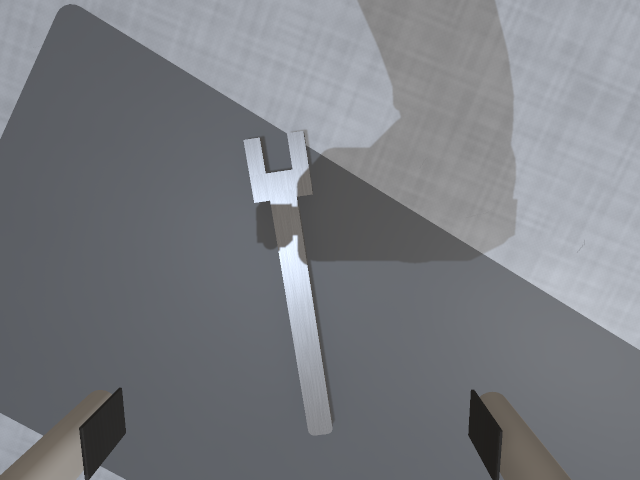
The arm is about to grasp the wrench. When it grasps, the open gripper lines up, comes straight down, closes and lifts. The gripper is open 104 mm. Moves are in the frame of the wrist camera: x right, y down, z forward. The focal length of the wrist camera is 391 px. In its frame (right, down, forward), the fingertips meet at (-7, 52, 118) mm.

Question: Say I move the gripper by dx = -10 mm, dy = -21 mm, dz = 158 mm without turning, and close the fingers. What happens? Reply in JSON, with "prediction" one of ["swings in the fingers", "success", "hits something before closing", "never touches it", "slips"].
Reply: {"prediction": "never touches it"}
